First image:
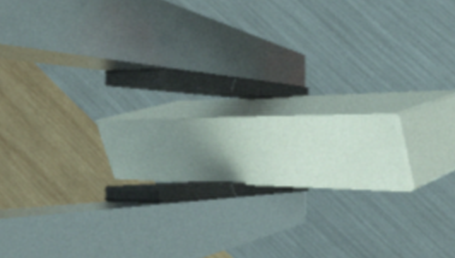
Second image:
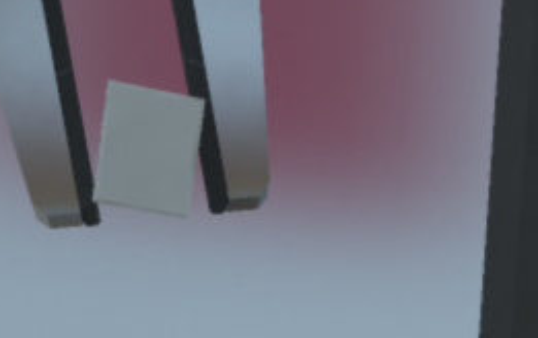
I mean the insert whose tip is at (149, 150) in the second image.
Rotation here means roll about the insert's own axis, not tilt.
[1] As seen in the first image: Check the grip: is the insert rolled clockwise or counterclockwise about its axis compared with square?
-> Counterclockwise

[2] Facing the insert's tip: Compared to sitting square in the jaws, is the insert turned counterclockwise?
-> No

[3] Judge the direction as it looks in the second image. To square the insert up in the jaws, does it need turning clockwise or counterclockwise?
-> Counterclockwise
